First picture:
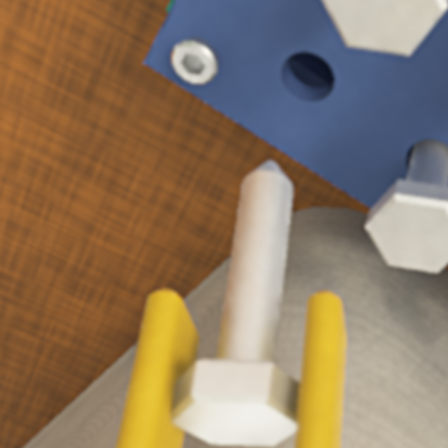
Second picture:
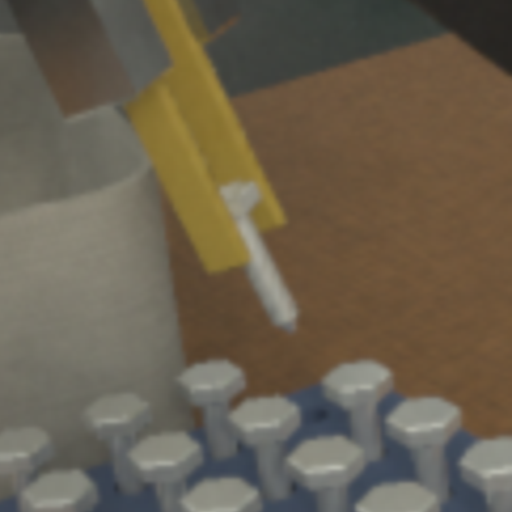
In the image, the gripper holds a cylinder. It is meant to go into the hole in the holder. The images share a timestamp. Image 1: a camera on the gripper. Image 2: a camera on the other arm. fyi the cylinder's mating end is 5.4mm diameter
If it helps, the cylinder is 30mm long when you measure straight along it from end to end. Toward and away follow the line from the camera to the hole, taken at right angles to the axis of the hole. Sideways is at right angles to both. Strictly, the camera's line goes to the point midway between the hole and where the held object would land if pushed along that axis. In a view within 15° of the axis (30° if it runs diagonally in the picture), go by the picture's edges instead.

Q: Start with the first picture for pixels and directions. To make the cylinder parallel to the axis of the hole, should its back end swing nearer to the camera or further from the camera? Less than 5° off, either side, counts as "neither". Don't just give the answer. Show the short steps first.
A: If it were straight, the cylinder would be seen about 38° from end-on
It's seen about 50° from end-on
Its back end leans 50 - 38 = 12° further from the camera, so its tip points nearer to the camera
So: nearer
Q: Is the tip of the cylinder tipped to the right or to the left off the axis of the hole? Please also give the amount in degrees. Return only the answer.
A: left, 13°
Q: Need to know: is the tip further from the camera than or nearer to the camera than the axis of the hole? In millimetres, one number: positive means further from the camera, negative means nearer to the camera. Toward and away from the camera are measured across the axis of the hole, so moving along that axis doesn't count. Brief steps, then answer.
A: The first picture: tip at (270,164), hole at (307,77)
The second picture: tip at (292,331), hole at (311,416)
Let g be the gap along the axis, d the offset away from the first picture's camera, and s the offset to the right in the first picture
s ≈ 0.4 mm
In the first picture it looks 10.1 mm out along the axis: 0.52 g + 0.86 d = 10.1
In the second picture it looks 16.6 mm out along the axis: 0.9 g + 0.37 d - 0.25 s = 16.6
Solving: g = 18.3 mm, d = 0.7 mm
So: +0.7
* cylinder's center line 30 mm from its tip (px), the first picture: (236,423)
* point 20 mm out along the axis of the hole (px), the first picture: (266,166)
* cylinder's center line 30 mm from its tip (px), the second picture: (223,195)
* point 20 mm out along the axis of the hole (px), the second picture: (295,323)
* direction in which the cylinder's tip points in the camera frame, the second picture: [0.38, 0.88, 0.27]
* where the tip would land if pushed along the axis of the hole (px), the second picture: (307,415)
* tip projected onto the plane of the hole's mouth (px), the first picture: (308,83)
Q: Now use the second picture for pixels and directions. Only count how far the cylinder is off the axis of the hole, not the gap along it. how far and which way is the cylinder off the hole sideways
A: 0.8 mm left
